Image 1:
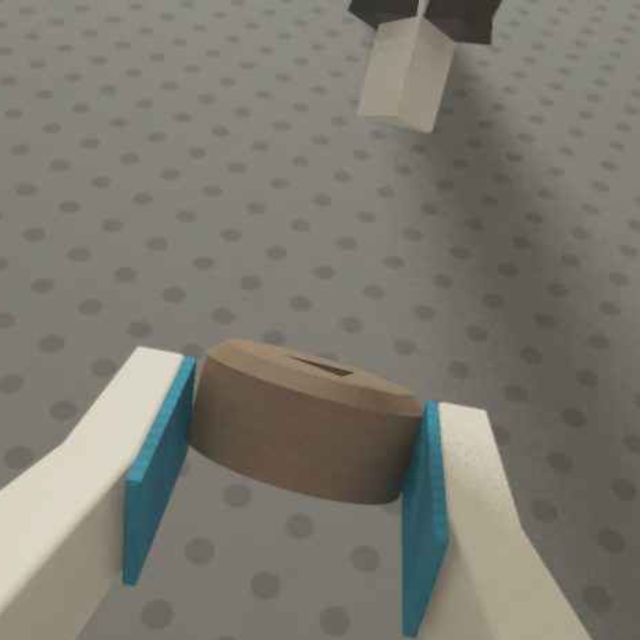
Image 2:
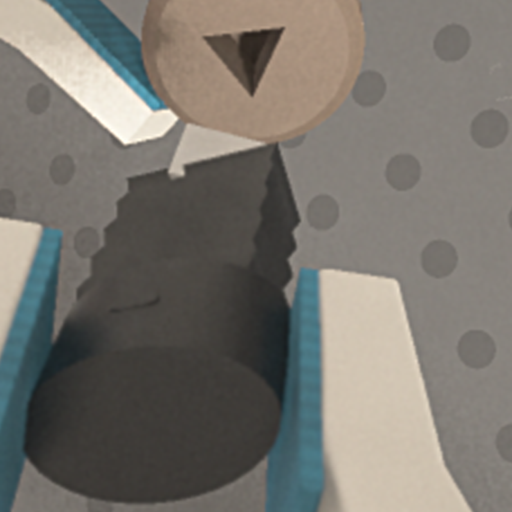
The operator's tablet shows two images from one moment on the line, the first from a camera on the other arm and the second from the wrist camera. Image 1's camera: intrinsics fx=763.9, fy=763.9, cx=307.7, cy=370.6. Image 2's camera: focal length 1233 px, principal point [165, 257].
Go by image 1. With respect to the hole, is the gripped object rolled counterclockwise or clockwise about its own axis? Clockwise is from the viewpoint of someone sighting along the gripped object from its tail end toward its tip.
Clockwise

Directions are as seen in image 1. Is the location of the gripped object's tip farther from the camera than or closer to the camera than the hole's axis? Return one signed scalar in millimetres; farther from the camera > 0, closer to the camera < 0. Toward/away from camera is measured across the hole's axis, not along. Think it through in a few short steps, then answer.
Image 1: tip at [394, 121], hole at [326, 367]
Image 2: tip at [226, 157], hole at [246, 54]
Let g be the gap along the axis, d the offset away from image 1's camera, and s the offset to the right in image 1
s ≈ -0.5 mm
In image 1 it looks 38.0 mm out along the axis: 1.0 g + 0.09 d = 38.0
In image 2 it looks -1.4 mm across the axis (right is positive): 0.79 d - 0.61 s = -1.4
Solving: g = 38.2 mm, d = -2.2 mm
=> -2.2

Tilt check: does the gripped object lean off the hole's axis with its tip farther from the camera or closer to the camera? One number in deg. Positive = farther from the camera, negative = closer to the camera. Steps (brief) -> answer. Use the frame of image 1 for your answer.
If it were straight, the gripped object would be seen about 103° from end-on
It's seen about 97° from end-on
Its tail end leans 103 - 97 = 6° closer to the camera, so its tip points farther from the camera
=> 6
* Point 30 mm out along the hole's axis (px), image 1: [380, 180]
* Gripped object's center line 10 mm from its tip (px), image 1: [412, 52]
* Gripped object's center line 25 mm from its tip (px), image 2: [201, 241]
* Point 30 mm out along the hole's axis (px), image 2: [238, 140]
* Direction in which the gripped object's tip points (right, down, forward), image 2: [0.15, -0.45, 0.88]
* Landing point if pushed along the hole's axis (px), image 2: [238, 43]
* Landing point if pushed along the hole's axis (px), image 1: [323, 368]
